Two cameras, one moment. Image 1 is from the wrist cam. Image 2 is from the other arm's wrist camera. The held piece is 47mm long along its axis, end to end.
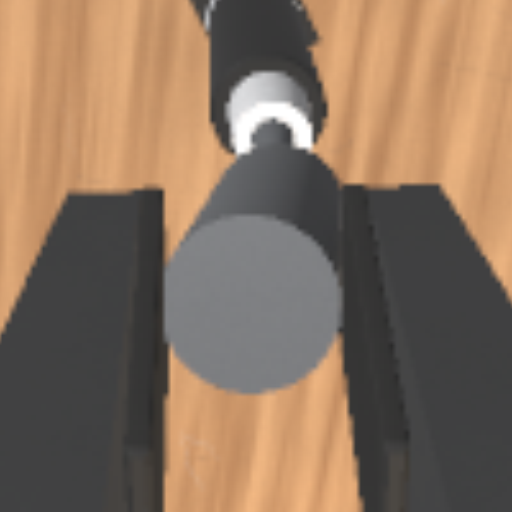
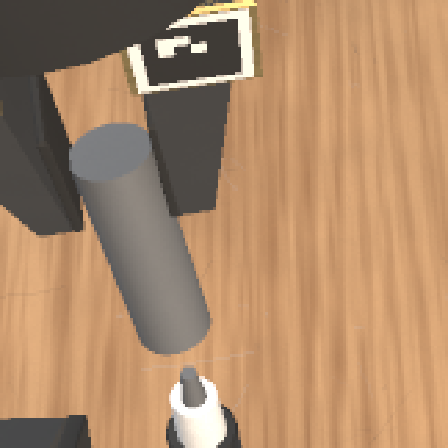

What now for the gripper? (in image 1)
Swing the held piece's back end 4° to the right and 9° further from the camera, pivoting on its leading end. Shift the held piece 0.6 mm to the right. Then guide it straight on.
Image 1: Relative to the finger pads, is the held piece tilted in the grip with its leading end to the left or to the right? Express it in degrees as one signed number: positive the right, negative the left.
5
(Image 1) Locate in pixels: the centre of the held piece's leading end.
(279, 209)
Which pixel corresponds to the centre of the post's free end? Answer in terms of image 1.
(276, 161)
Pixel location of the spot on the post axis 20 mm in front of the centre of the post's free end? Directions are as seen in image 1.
(284, 211)
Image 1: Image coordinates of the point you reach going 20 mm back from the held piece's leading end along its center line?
(268, 242)
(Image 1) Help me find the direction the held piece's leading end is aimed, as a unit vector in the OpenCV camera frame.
[0.10, -0.17, 0.98]
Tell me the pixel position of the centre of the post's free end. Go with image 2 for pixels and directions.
(188, 372)
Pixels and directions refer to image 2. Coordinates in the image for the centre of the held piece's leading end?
(174, 327)
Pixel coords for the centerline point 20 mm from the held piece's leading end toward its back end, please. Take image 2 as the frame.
(149, 258)
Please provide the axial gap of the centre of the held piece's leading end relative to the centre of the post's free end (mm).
18.2 mm
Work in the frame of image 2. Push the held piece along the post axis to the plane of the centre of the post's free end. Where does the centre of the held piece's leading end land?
(186, 374)
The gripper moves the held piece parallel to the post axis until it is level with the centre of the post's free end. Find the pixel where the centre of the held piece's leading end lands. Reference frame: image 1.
(272, 163)
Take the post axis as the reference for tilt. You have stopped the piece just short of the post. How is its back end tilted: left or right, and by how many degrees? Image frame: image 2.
Left, 5°
